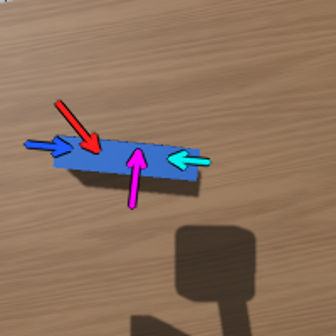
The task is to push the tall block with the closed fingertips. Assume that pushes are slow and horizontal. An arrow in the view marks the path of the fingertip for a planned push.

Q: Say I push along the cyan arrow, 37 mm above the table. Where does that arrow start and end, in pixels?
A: From (207, 162) to (171, 158)

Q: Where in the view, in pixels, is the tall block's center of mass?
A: (117, 154)

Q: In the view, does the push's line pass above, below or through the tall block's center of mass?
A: Through it

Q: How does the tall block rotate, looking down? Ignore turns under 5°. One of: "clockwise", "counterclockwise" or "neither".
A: neither
